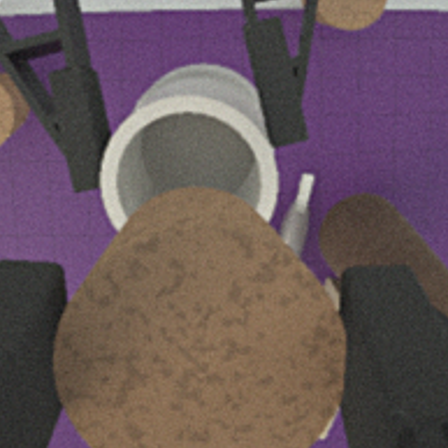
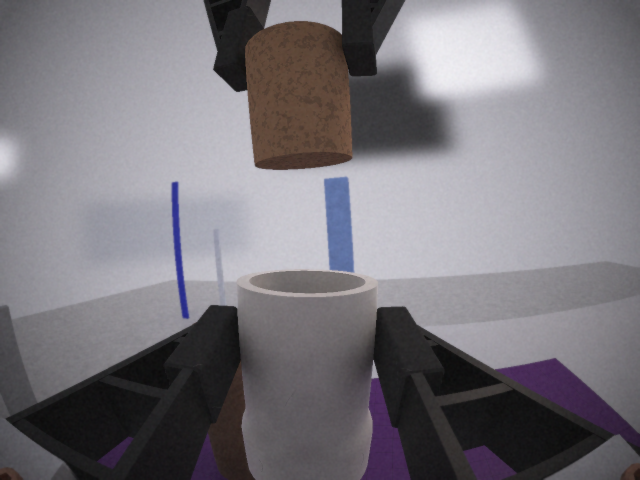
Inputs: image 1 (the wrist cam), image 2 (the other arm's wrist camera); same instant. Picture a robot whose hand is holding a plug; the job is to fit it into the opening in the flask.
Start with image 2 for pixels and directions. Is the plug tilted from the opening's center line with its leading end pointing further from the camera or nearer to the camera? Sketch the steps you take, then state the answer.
If it were straight, the plug would be seen about 103° from end-on
It's seen about 99° from end-on
Its tail end leans 103 - 99 = 4° nearer to the camera, so its leading end points further from the camera
=> Further
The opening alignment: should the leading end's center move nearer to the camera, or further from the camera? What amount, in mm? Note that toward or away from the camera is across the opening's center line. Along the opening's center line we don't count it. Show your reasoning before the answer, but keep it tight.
Image 2: leading end at (303, 162), opening at (307, 279)
Image 1: leading end at (196, 271), opening at (188, 184)
Let g be the gap along the axis, d the offset away from image 2's camera, and s the offset to the right in image 2
s ≈ -1.4 mm
In image 2 it looks 31.6 mm out along the axis: 0.98 g + 0.19 d = 31.6
In image 1 it looks 12.7 mm out along the axis: 0.26 g + 0.82 d + 0.52 s = 12.7
Solving: g = 31.0 mm, d = 6.6 mm
=> 6.6 mm nearer
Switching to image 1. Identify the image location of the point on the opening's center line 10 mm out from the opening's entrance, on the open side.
(184, 198)
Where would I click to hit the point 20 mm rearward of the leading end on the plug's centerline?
(198, 318)
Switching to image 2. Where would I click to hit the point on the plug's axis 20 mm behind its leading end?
(298, 95)
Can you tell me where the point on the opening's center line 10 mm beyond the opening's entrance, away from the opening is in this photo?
(307, 239)
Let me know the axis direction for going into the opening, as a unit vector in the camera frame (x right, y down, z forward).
[-0.01, 1.00, 0.05]
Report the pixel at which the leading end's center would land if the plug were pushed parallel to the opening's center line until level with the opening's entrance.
(301, 275)
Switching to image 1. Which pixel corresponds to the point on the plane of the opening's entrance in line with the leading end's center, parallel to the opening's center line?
(205, 213)
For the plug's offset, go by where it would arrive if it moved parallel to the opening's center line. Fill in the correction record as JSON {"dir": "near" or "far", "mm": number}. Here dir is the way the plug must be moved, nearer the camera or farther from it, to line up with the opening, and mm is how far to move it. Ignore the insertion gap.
{"dir": "near", "mm": 5.2}
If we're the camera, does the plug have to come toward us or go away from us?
toward us
